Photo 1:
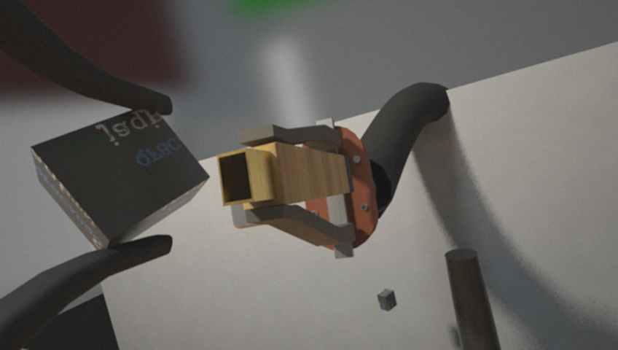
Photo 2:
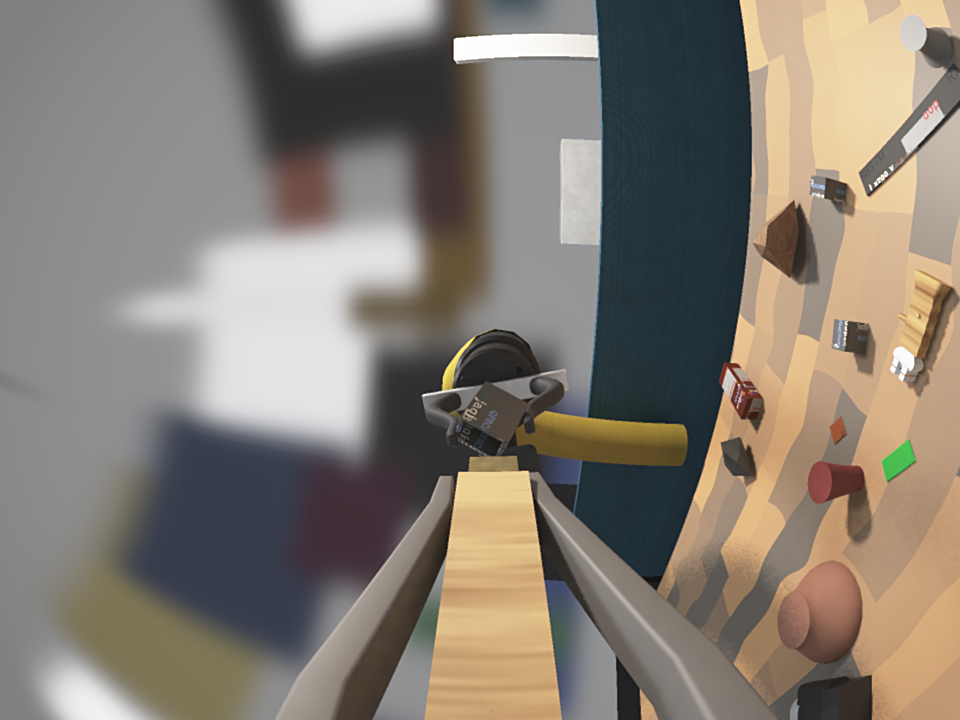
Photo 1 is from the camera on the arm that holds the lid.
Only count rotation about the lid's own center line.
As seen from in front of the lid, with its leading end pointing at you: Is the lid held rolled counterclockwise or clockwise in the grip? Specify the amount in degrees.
clockwise, 26.4°
